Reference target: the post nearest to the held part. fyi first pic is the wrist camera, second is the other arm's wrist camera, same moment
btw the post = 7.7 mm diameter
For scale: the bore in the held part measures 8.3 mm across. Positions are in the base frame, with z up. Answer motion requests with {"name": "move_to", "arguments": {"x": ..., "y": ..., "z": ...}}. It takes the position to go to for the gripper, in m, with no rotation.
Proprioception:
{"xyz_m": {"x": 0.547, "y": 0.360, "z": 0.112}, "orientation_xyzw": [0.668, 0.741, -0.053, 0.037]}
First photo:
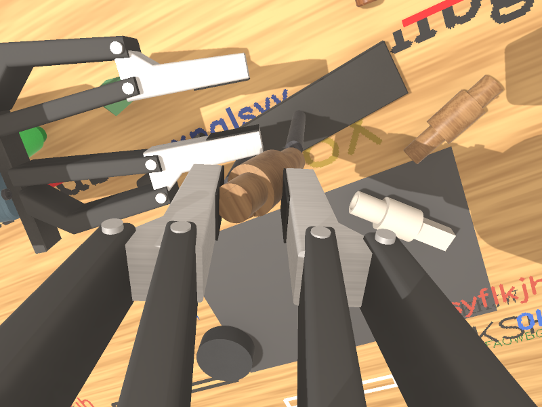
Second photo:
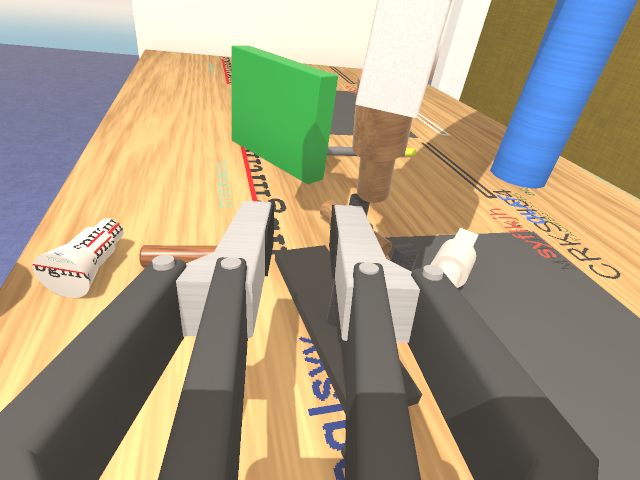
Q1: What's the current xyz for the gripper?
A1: {"x": 0.547, "y": 0.360, "z": 0.112}
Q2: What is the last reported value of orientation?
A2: [0.668, 0.741, -0.053, 0.037]
